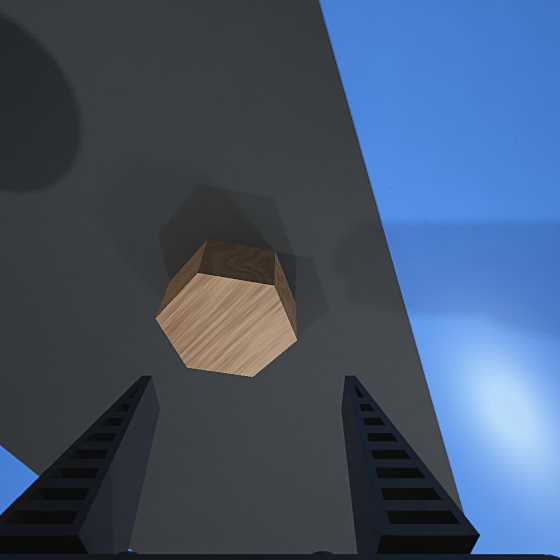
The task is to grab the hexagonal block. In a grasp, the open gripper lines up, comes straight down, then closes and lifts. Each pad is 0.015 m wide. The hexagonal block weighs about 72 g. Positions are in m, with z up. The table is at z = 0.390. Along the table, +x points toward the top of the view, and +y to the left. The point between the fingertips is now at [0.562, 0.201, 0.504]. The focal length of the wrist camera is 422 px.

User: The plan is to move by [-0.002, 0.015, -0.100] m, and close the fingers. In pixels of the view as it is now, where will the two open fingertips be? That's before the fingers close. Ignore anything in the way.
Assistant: [174, 239] and [287, 239]

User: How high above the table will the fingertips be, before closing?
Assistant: 0.014 m

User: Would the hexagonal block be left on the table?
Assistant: Yes
